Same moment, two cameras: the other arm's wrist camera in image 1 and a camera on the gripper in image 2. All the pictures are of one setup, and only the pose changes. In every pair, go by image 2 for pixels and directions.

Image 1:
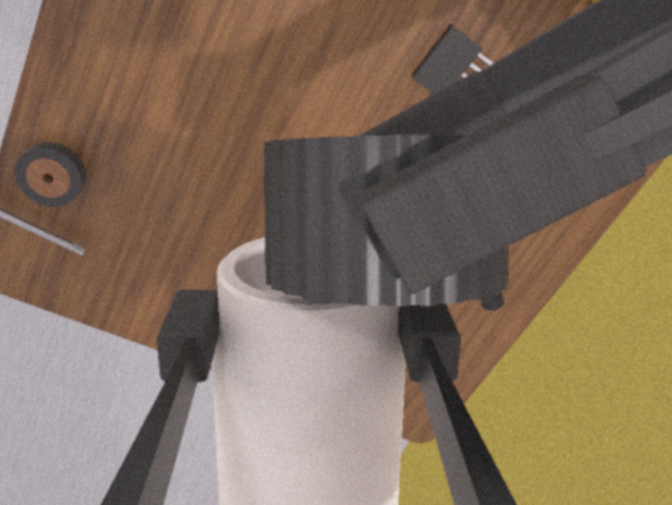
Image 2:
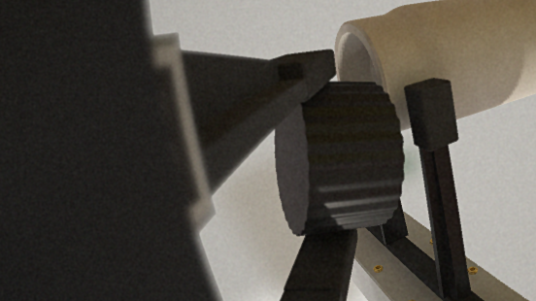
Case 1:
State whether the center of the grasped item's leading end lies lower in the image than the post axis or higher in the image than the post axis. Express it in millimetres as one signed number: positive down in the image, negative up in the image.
27

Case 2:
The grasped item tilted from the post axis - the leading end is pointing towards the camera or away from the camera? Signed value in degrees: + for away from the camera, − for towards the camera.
3

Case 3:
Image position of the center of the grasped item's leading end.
[369, 153]

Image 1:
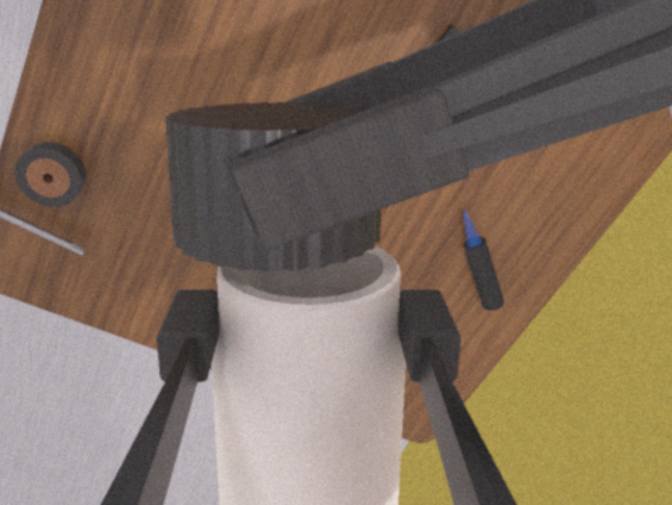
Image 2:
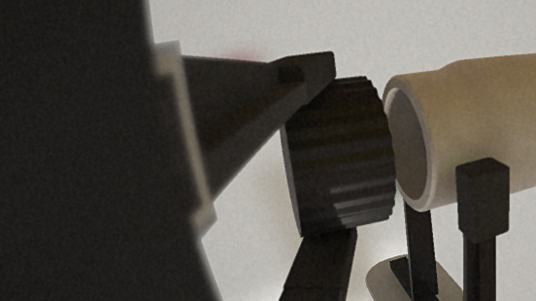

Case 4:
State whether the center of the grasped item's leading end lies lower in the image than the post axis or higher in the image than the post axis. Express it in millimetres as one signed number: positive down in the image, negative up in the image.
-1

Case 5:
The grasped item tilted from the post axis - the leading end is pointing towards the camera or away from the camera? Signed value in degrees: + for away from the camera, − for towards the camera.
1

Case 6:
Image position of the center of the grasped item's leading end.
[370, 148]

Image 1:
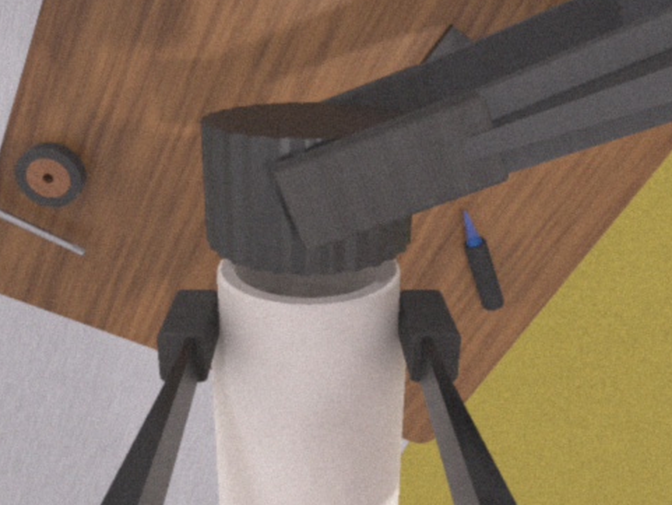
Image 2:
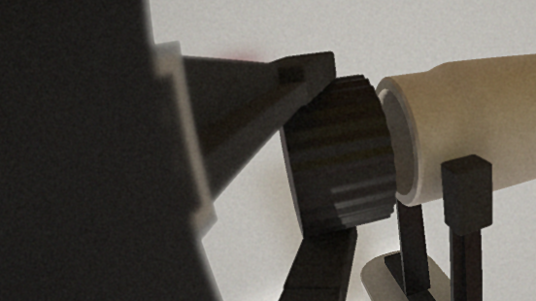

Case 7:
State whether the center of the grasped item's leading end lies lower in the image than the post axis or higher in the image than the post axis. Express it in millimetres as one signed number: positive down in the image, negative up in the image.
0

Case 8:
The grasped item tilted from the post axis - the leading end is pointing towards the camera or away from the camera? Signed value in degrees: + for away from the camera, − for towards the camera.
0

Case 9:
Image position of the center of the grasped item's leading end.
[370, 147]

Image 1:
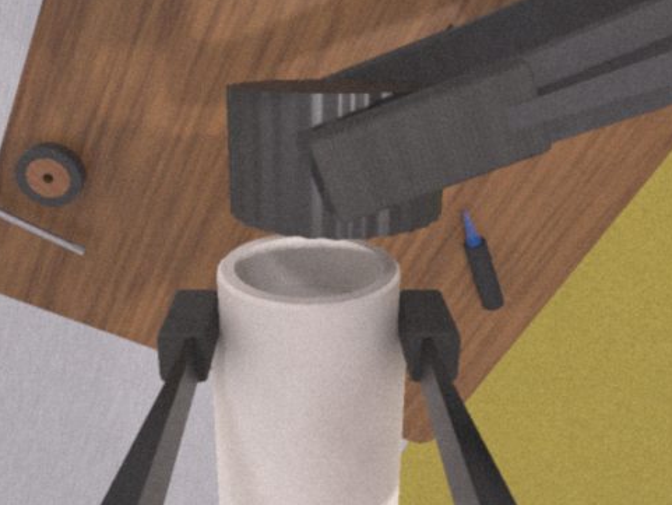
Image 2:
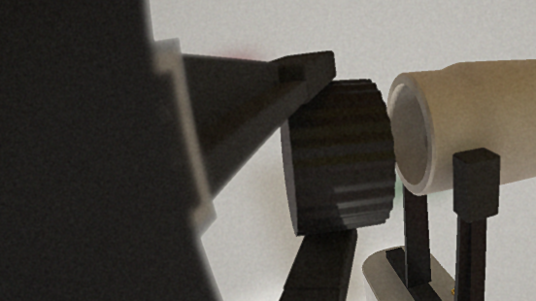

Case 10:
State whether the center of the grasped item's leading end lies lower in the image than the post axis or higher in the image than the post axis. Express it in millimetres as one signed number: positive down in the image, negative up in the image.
4

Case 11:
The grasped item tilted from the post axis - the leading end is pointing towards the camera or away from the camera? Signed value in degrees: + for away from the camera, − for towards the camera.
1

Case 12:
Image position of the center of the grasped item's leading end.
[370, 151]

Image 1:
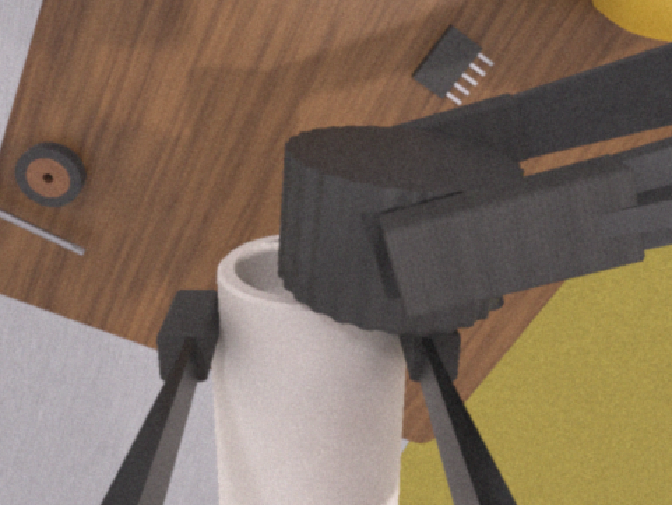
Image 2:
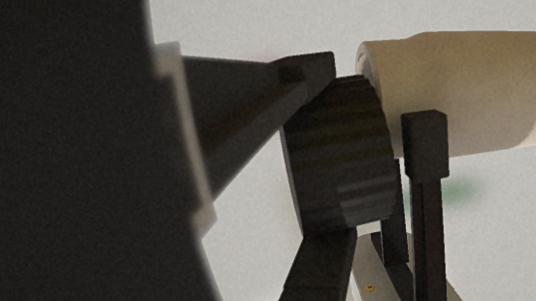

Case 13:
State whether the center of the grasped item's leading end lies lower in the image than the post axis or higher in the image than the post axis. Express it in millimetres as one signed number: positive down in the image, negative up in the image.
17

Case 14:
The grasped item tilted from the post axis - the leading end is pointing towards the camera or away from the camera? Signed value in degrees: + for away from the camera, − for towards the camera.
3

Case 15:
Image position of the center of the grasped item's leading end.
[370, 147]

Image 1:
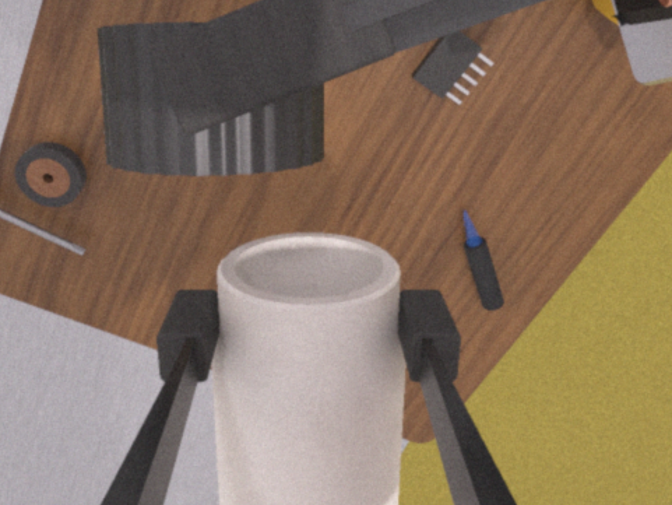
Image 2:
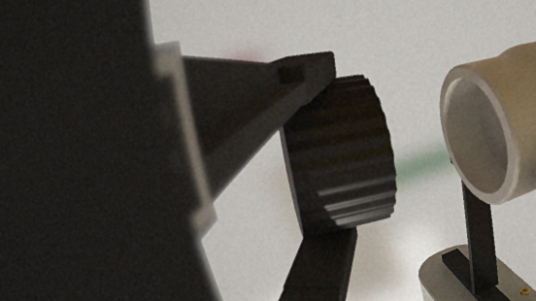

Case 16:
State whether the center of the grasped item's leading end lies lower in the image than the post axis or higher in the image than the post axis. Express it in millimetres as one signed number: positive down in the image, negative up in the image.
-7

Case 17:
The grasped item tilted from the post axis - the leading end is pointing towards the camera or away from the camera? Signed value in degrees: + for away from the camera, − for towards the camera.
2

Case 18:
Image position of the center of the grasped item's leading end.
[370, 147]
